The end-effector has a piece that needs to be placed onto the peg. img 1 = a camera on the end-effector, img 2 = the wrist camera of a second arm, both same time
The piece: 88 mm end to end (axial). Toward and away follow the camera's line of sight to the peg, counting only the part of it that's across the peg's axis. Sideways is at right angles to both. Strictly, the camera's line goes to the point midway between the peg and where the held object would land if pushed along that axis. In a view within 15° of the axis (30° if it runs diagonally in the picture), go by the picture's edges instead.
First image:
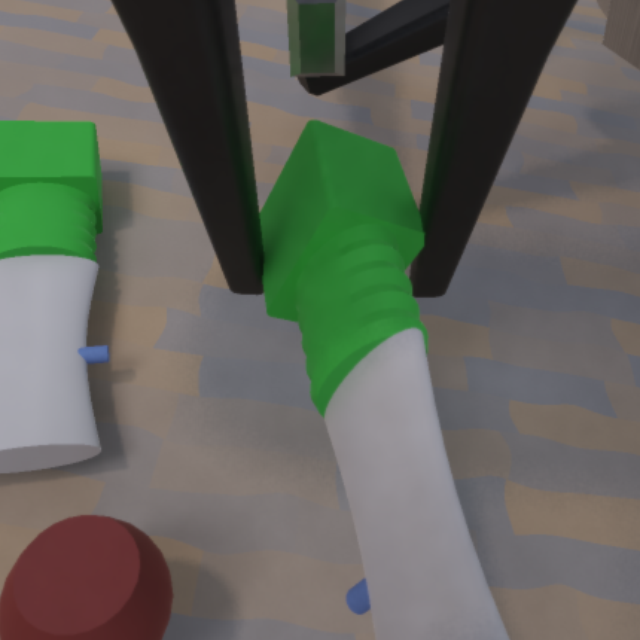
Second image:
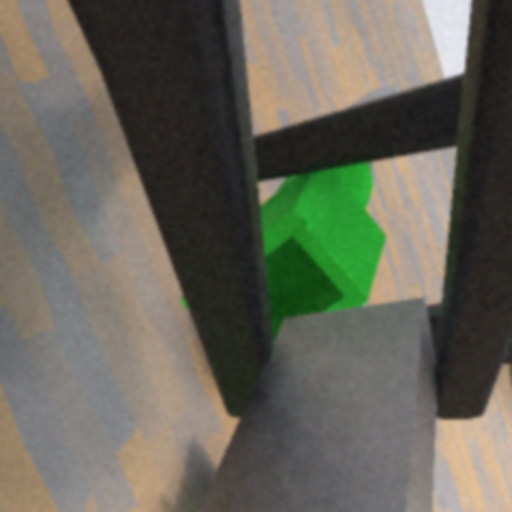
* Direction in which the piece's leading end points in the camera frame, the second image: [-0.14, 0.57, -0.81]
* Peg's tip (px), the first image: (317, 39)
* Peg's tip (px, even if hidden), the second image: (363, 340)
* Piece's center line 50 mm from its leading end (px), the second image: (329, 181)
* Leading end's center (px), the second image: (272, 300)
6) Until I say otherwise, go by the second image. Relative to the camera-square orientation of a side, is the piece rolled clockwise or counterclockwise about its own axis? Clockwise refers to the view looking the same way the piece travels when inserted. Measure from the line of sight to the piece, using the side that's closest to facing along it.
Counterclockwise
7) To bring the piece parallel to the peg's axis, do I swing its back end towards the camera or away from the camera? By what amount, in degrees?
Away, 8°
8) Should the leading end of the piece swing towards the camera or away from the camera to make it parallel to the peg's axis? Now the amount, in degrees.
Towards, 8°
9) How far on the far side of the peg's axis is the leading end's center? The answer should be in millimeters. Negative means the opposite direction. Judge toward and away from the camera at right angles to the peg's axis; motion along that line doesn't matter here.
8
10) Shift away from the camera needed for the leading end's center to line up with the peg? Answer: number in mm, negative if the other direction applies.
-8
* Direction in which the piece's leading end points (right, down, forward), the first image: [-0.16, -0.75, 0.64]
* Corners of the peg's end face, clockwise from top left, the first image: (298, 3), (335, 2), (334, 72), (300, 73)
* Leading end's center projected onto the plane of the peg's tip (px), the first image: (318, 113)
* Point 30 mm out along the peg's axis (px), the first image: (324, 149)
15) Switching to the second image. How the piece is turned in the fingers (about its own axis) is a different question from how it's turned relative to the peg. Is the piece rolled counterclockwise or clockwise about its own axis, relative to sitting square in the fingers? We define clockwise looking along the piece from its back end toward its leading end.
Clockwise
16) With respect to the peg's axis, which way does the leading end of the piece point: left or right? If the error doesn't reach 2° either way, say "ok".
ok
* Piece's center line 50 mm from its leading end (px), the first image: (382, 430)
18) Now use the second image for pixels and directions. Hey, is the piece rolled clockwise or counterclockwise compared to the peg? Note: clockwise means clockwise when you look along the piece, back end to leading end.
Clockwise
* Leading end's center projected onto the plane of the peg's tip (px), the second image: (243, 358)
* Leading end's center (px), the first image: (323, 188)
